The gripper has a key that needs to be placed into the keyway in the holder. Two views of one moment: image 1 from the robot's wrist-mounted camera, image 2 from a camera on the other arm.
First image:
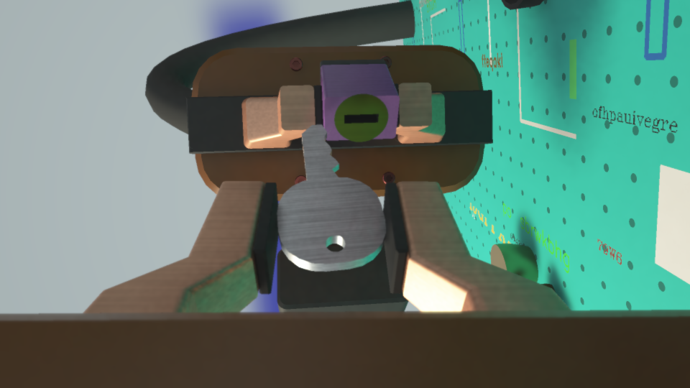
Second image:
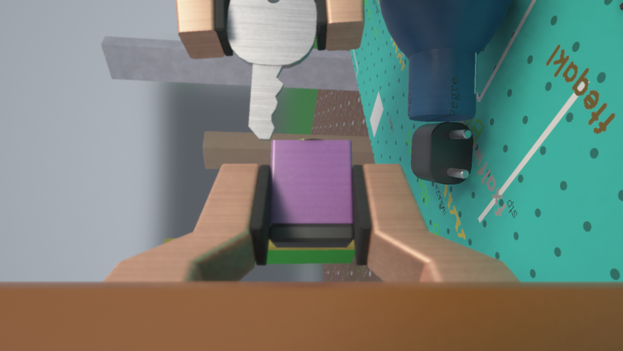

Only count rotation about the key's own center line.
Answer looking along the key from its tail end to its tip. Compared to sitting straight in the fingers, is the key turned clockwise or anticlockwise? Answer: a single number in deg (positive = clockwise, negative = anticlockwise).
1
